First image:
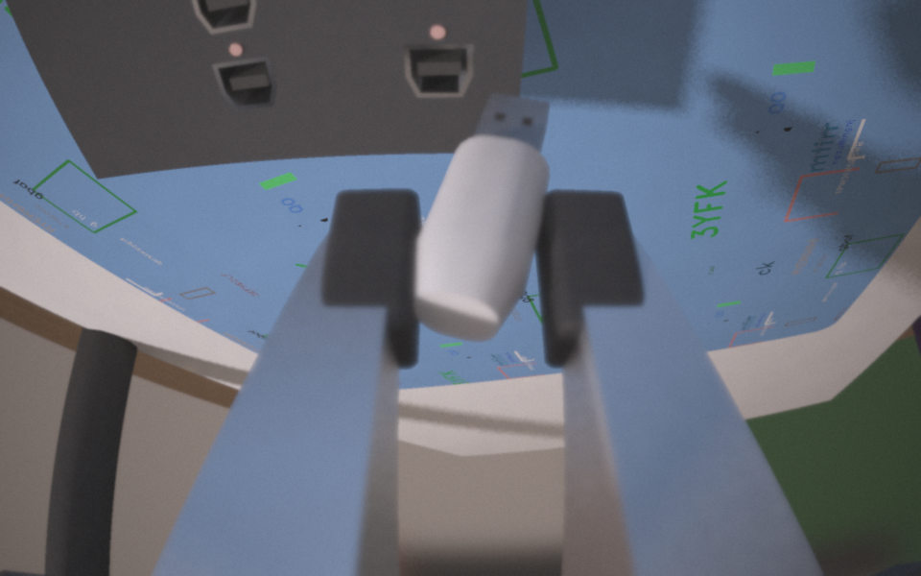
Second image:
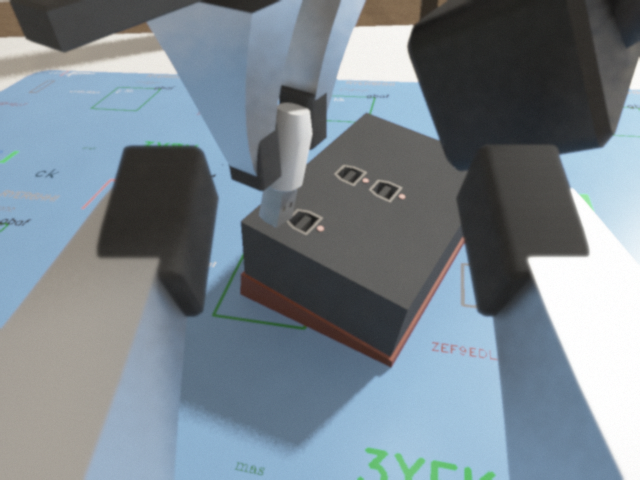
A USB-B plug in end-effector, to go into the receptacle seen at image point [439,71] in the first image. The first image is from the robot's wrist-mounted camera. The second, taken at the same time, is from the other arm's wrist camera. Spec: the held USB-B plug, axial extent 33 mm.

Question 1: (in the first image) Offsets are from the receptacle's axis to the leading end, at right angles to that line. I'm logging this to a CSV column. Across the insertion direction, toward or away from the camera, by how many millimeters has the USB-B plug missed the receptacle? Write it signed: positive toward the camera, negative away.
-4
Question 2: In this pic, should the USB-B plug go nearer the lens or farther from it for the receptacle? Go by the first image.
Nearer
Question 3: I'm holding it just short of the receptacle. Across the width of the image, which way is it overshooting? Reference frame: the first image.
To the right.
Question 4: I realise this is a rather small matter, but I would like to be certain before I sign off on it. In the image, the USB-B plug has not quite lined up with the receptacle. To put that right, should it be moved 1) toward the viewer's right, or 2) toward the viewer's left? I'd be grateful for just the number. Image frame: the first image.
2
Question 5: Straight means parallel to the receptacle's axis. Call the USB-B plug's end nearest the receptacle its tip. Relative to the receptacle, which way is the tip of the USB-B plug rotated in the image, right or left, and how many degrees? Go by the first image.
Right, 15 degrees
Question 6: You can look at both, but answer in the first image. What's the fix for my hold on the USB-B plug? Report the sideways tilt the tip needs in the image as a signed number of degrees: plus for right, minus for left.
-15°
